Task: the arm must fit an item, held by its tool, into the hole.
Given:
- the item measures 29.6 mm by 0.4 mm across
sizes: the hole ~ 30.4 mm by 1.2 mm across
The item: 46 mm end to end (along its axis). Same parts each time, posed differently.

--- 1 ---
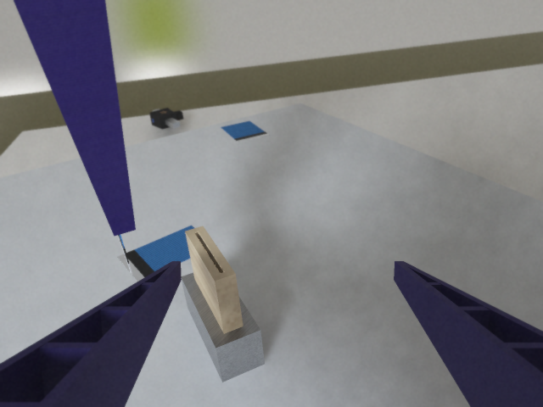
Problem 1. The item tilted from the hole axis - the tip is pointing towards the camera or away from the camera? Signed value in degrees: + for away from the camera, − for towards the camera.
0
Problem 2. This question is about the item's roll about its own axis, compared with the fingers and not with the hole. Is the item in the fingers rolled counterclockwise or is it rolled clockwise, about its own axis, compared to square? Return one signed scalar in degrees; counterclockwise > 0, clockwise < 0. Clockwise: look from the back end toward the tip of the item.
0
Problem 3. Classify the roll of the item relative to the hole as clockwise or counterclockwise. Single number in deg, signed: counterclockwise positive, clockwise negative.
1
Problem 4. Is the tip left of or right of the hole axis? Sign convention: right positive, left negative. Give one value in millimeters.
-29.2
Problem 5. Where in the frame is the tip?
(123, 251)
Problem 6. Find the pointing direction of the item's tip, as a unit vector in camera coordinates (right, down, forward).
[0.08, 0.87, 0.49]
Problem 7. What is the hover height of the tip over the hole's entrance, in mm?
9.0

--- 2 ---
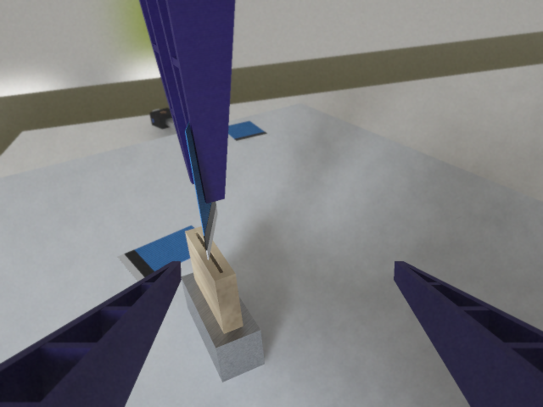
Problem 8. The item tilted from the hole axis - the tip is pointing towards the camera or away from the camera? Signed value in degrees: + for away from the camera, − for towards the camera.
1
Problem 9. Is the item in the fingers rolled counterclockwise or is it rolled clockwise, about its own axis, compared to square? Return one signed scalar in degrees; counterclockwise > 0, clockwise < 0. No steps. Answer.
-25
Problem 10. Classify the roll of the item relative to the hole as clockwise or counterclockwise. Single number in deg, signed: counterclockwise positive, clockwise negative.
-25
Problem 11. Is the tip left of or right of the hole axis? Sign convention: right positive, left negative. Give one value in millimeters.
2.7
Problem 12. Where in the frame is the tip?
(213, 235)
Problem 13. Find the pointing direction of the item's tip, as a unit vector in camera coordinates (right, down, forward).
[0.07, 0.86, 0.51]
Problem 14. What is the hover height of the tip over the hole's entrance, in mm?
8.0

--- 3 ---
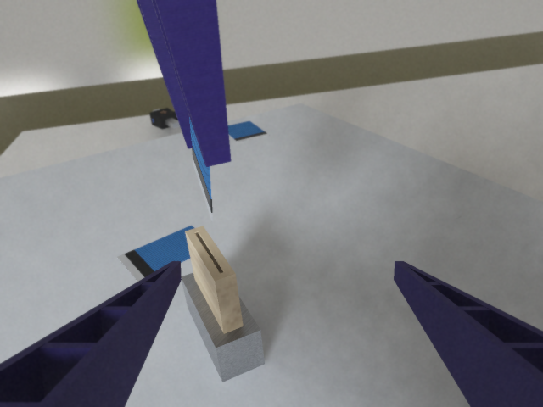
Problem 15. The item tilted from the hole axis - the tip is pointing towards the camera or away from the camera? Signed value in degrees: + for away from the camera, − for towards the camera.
16
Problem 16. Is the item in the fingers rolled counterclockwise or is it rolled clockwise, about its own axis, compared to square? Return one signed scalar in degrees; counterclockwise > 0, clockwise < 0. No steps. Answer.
1
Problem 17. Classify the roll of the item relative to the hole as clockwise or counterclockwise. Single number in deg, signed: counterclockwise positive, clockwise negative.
-7
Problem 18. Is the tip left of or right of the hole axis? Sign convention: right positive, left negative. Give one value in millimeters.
1.6
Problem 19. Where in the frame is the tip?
(202, 191)
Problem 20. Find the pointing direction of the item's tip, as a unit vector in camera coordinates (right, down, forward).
[-0.05, 0.72, 0.70]
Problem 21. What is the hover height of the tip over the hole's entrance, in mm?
26.5

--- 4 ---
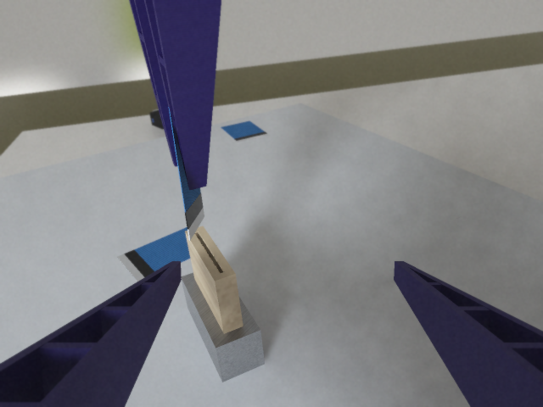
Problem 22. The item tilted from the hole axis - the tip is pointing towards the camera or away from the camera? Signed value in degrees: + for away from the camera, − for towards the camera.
-15
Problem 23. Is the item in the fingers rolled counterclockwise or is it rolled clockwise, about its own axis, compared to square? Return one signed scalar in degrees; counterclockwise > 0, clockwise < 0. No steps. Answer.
-27
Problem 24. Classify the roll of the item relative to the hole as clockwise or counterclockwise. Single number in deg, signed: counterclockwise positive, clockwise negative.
-25
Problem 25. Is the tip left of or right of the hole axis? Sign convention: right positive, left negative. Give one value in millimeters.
-2.4
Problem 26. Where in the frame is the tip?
(197, 227)
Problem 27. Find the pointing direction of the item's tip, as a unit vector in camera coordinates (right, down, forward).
[0.10, 0.96, 0.24]
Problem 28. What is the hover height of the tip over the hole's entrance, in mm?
9.5

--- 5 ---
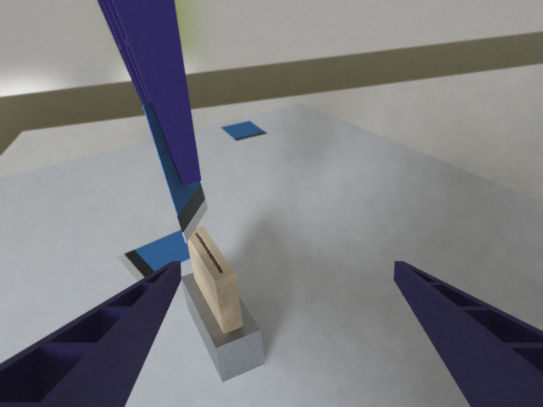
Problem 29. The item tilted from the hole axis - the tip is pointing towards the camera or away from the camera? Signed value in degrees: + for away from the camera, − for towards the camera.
-9
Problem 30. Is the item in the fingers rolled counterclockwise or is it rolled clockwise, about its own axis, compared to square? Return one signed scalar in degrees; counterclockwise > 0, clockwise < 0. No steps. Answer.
-31
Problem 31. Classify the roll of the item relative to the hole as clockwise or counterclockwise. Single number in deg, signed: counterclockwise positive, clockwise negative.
-31
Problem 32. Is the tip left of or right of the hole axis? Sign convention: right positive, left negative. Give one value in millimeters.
-2.1
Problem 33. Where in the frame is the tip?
(197, 224)
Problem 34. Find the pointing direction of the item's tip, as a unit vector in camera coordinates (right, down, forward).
[0.21, 0.91, 0.36]
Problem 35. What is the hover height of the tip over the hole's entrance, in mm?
12.6

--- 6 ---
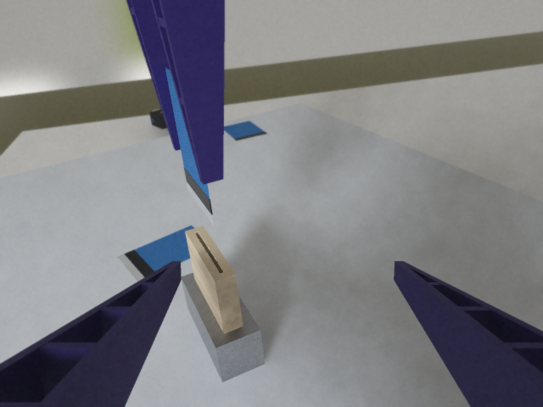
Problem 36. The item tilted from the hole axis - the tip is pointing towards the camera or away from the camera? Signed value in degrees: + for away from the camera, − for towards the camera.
0
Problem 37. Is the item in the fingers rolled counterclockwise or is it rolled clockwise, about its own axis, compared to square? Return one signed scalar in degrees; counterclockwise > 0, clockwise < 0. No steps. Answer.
0
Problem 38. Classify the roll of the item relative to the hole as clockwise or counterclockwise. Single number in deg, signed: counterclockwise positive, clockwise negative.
0
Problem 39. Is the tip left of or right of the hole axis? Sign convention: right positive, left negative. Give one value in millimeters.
0.0
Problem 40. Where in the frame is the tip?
(200, 206)
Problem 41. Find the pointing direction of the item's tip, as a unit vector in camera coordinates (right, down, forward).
[0.08, 0.87, 0.49]
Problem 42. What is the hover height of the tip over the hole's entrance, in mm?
19.3

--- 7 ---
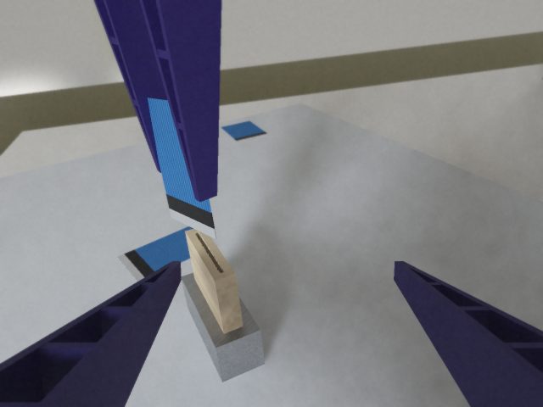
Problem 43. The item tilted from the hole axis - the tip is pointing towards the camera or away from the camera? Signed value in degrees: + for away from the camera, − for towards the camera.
-6
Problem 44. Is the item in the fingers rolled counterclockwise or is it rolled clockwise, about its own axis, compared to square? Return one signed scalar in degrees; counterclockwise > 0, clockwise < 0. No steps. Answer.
7
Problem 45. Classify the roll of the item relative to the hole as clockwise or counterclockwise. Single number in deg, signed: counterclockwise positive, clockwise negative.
17
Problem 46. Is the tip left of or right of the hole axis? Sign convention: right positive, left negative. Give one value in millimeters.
-4.1
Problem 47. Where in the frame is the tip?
(192, 227)
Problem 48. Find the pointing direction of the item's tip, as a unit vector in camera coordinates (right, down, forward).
[0.11, 0.91, 0.40]
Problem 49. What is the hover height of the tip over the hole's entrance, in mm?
11.3

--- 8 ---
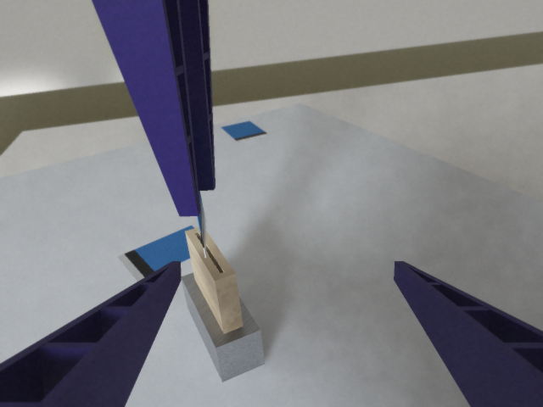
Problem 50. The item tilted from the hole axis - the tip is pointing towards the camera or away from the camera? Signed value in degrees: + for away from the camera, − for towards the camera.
-4
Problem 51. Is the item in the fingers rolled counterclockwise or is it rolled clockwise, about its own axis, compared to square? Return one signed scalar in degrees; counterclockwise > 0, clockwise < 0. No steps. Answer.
15
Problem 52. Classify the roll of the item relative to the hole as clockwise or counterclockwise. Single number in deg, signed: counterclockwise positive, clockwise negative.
-17
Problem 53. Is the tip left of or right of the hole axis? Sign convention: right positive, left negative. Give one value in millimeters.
-0.1
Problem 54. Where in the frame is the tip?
(205, 237)
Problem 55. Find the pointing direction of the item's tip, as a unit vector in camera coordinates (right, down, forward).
[0.11, 0.90, 0.42]
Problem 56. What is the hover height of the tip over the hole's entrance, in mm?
4.0
